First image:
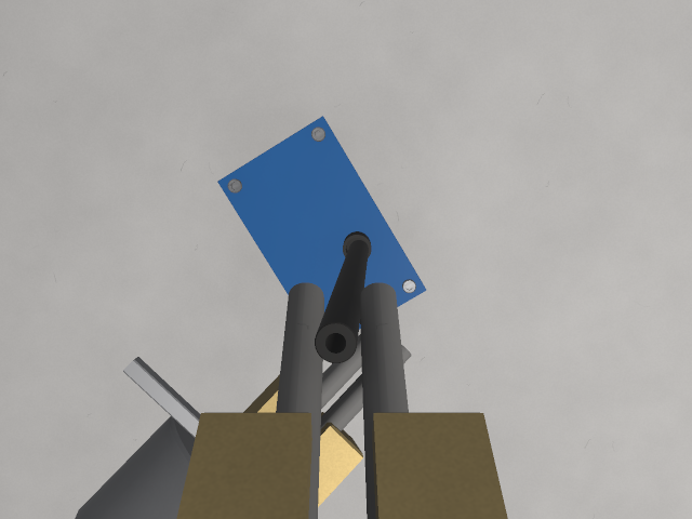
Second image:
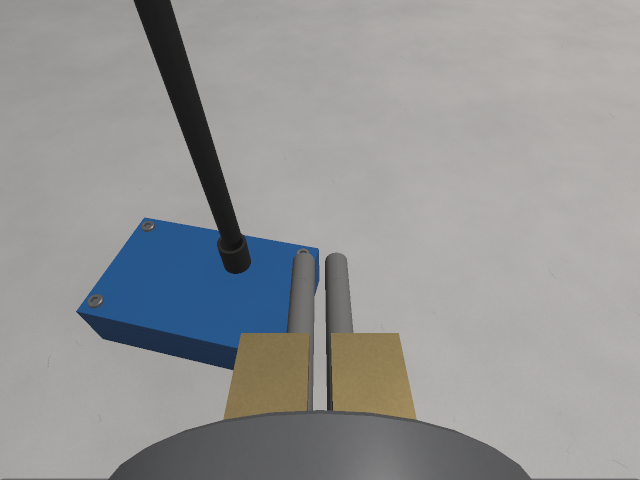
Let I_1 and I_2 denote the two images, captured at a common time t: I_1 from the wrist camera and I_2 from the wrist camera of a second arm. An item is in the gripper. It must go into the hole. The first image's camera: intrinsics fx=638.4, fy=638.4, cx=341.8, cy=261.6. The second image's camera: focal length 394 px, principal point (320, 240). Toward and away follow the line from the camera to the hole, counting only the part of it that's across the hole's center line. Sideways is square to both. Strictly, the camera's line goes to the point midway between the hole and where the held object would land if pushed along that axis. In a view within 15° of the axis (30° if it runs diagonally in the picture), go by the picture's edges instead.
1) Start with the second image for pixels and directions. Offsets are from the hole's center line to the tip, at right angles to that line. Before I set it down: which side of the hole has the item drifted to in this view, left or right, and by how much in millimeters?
Right, 1 millimeter
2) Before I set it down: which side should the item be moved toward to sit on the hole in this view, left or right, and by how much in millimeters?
Left, 1 millimeter
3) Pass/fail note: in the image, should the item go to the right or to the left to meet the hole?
To the left
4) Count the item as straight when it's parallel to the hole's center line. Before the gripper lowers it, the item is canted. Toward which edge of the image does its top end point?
Left
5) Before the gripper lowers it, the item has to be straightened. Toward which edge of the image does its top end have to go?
Right
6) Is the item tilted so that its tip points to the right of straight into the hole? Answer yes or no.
yes
